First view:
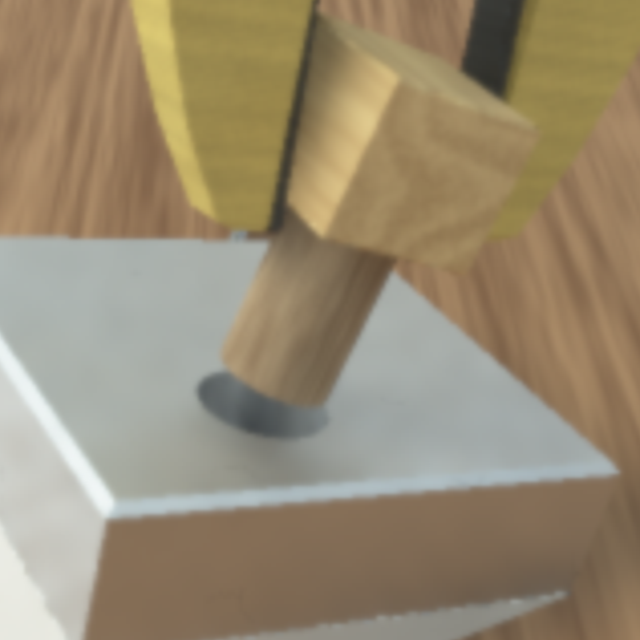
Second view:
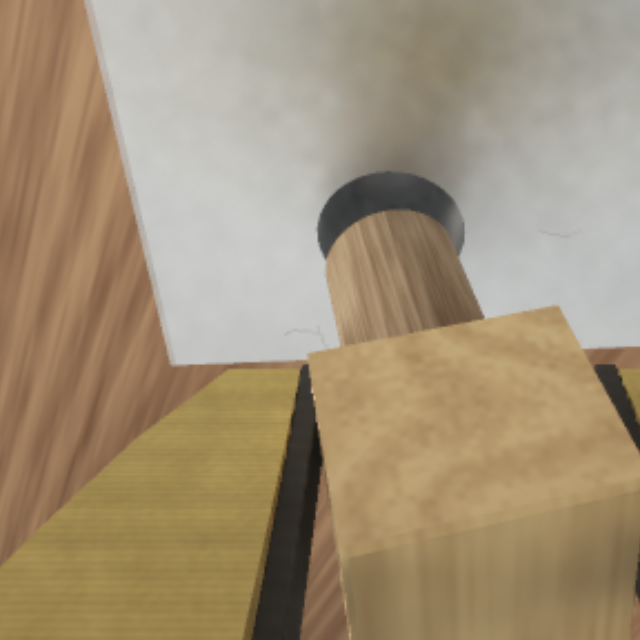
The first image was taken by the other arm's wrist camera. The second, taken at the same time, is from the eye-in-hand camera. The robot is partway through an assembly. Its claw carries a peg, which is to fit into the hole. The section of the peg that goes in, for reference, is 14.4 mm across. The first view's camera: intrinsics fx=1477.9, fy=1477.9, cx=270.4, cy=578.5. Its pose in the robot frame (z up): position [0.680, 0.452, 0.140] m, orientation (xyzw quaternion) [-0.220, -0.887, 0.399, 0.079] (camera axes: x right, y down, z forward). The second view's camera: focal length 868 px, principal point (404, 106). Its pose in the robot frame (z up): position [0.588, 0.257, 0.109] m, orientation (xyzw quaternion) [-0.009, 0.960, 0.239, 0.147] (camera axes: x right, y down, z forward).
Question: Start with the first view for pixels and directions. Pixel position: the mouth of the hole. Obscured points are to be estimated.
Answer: (263, 403)

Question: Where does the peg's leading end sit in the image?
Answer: (273, 375)

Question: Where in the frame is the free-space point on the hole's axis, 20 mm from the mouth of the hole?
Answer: (300, 255)

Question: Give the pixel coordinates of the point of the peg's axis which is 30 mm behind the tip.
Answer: (382, 149)

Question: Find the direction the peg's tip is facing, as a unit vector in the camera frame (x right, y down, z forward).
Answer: [-0.41, 0.79, 0.45]

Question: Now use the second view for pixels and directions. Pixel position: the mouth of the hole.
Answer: (391, 234)

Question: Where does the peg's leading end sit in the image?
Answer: (390, 263)

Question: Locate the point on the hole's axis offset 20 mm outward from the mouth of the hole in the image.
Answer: (388, 360)

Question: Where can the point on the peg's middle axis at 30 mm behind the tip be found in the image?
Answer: (463, 495)

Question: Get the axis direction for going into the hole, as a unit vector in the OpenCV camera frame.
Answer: [0.00, -0.46, 0.89]

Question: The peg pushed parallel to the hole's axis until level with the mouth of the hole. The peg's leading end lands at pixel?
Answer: (390, 240)

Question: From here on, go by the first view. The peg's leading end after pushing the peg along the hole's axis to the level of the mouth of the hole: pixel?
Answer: (265, 406)

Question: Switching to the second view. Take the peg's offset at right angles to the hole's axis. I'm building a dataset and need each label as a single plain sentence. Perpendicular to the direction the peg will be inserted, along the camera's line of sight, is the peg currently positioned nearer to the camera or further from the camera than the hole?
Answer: It is positioned further from the camera.

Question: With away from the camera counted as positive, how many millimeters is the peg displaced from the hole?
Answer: 1 mm

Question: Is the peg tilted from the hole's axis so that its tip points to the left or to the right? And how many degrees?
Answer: left, 12°
